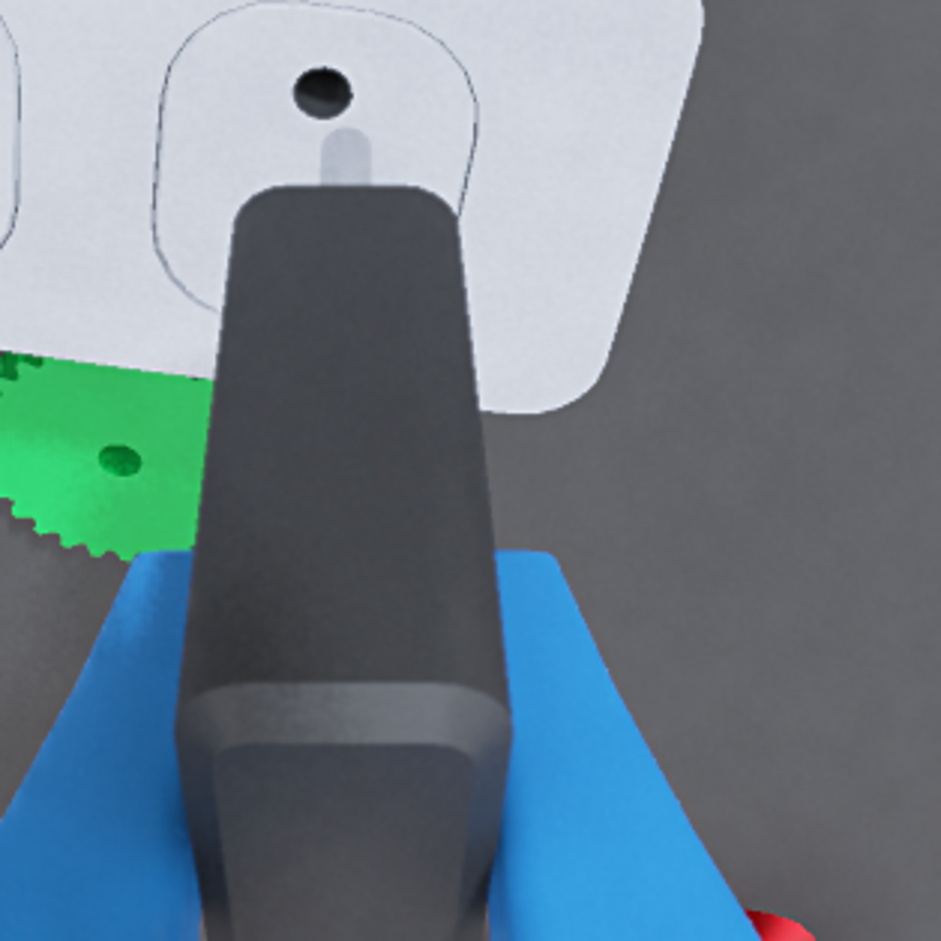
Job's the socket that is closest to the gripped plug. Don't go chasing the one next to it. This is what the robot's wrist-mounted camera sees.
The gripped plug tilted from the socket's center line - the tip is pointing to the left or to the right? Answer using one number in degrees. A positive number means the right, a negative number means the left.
-1
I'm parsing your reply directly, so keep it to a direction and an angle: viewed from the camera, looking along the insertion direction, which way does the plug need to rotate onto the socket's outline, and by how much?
clockwise 8°
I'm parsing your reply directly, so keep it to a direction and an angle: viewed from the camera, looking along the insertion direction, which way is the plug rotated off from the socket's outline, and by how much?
counterclockwise 8°
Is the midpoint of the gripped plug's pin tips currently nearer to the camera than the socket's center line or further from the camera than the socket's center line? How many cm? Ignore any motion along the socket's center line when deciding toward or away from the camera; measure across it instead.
nearer, 0.05 cm
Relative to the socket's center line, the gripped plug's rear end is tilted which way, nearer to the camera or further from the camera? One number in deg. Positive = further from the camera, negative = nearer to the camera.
0
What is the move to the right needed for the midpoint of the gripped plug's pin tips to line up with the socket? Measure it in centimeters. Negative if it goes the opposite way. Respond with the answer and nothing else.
-0.36
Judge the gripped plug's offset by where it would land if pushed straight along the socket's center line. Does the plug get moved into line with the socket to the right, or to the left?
left
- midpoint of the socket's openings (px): (310, 180)
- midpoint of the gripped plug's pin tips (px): (346, 239)
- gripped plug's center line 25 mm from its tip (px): (345, 429)
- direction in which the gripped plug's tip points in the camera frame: [0.00, -0.50, 0.86]
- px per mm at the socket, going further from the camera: 8.9
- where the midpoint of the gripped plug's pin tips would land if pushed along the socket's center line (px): (348, 178)
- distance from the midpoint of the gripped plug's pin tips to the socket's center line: 0.37 cm
